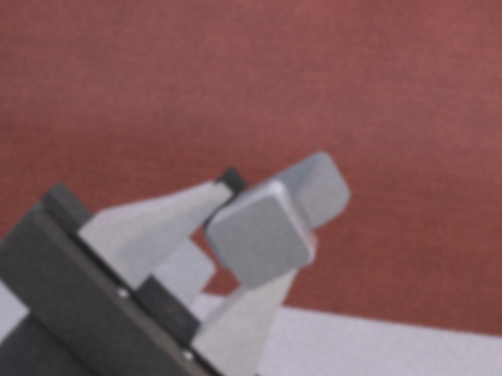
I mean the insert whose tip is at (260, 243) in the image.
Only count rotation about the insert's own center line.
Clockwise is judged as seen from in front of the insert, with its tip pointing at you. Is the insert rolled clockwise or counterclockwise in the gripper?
clockwise

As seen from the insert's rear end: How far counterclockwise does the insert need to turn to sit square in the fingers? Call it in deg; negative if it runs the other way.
-14

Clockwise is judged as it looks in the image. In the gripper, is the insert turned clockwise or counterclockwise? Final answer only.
clockwise
